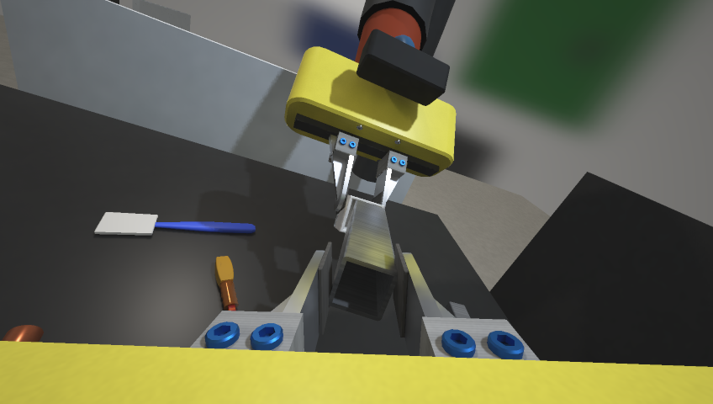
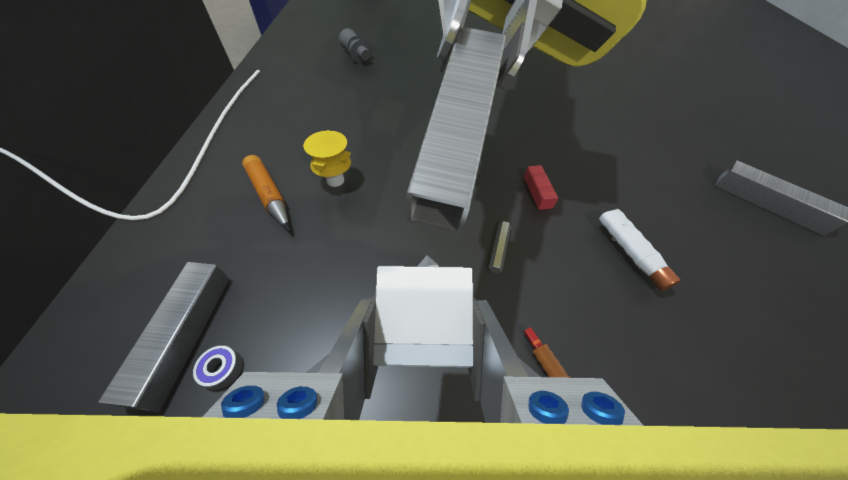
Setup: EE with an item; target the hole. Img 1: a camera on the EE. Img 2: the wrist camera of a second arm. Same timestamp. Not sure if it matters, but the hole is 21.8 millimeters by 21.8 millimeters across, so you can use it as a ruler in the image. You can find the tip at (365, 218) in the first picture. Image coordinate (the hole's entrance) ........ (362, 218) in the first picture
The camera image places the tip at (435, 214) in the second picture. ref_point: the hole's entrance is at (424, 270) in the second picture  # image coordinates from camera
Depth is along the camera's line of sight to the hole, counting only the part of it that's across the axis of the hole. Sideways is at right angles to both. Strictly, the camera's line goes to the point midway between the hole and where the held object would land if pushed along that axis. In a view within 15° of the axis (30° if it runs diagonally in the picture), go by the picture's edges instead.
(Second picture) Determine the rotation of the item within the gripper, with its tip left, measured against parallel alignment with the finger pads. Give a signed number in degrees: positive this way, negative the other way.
1

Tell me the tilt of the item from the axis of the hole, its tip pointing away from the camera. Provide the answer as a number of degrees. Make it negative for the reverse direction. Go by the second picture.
-15

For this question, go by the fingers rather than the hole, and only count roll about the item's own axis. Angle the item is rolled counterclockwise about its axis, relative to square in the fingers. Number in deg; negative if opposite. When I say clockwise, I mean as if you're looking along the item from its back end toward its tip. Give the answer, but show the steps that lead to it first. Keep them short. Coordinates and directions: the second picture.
Across its tip, its midline runs from (406, 207) to (465, 221)
Square in the fingers, that would run from (407, 203) to (462, 225)
So it's rolled about 18° clockwise
Final answer: -18

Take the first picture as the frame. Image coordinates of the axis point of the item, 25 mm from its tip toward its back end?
(365, 231)

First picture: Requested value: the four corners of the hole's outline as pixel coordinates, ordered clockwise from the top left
(352, 199), (380, 208), (371, 236), (344, 229)

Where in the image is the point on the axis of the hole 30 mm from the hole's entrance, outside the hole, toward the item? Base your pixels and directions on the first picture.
(375, 224)

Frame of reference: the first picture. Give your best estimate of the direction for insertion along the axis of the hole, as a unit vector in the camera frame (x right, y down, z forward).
[-0.24, -0.06, 0.97]

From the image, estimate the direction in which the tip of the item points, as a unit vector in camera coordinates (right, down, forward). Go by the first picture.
[0.05, -0.24, 0.97]

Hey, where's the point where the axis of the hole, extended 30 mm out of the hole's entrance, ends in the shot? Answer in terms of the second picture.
(426, 182)

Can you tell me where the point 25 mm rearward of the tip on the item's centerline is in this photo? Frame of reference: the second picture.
(451, 156)

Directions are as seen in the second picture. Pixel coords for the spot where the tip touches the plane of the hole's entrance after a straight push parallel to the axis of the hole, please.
(435, 270)

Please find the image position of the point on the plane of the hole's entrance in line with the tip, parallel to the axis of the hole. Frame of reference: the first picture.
(358, 215)

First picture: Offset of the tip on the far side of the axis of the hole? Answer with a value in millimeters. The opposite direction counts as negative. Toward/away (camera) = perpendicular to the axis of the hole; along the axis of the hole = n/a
-3.6

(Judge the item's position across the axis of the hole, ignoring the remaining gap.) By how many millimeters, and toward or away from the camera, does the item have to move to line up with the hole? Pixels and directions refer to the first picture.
3.6 mm away from the camera.
